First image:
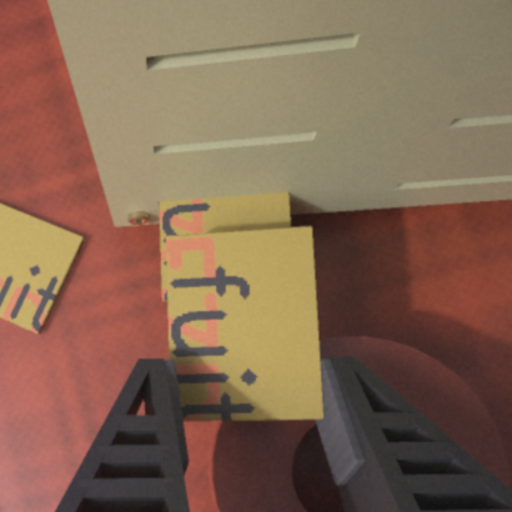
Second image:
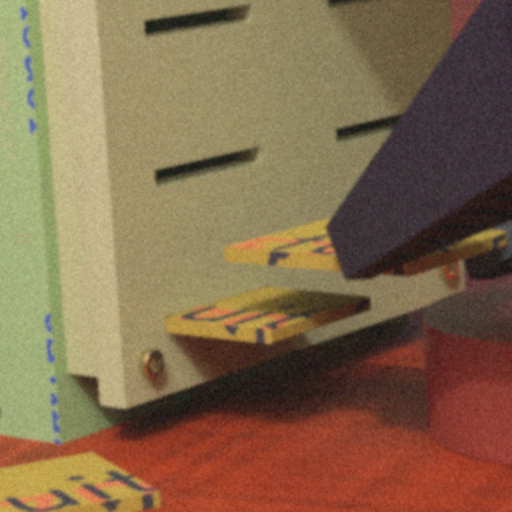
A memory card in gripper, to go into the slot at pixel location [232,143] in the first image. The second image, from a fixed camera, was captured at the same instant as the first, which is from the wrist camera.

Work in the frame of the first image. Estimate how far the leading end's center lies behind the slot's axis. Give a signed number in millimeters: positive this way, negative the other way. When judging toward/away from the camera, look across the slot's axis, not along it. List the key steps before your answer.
The first image: leading end at (236, 232), slot at (232, 143)
The second image: leading end at (276, 239), slot at (209, 166)
Let g be the gap along the axis, d the offset away from the first image's camera, and s the offset to the right in the first image
s ≈ 0.0 mm
In the first image it looks 14.4 mm out along the axis: 0.89 g + 0.46 d = 14.4
In the second image it looks 10.2 mm across the axis (down is positive): 0.96 d - 0.29 s = 10.2
Solving: g = 10.7 mm, d = 10.6 mm
Answer: 10.6

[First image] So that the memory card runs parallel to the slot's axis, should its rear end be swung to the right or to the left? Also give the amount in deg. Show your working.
Leading end at (236, 232)
30 mm back along its center line: (244, 408)
If it were straight, that would be at (244, 408)
The difference has a component of 0.0 px to the right
At about 6.29 px/mm, that's 0.0 / 6.29 = 0.0 mm
Its rear end leans asin(0.0 / 30) = 0° that way
Answer: 0 deg

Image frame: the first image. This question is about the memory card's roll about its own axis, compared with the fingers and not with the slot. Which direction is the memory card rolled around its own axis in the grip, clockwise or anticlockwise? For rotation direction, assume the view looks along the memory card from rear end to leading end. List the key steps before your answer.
Across its leading end, its midline runs from (165, 237) to (310, 228)
Square in the fingers, that would run from (166, 232) to (306, 232)
So it's rolled about 11° anticlockwise
Answer: Anticlockwise

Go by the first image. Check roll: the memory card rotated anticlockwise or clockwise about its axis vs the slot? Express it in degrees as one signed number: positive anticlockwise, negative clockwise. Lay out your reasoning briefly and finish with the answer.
Across its leading end, its midline runs from (165, 237) to (310, 228)
Matched to the slot, that would run from (165, 237) to (310, 228)
So it's rolled about 0°
Answer: 0
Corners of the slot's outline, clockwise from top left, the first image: (153, 146), (317, 131), (313, 140), (154, 154)
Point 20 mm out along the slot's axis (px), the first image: (238, 267)
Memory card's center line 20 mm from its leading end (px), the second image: (388, 248)
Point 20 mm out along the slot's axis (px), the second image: (317, 171)
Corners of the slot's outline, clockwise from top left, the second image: (154, 170), (260, 145), (261, 162), (155, 187)
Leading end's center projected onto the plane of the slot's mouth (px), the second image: (219, 235)
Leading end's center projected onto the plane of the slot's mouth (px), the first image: (234, 173)

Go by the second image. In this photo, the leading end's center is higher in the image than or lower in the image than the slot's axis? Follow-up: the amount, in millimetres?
10.1 mm lower
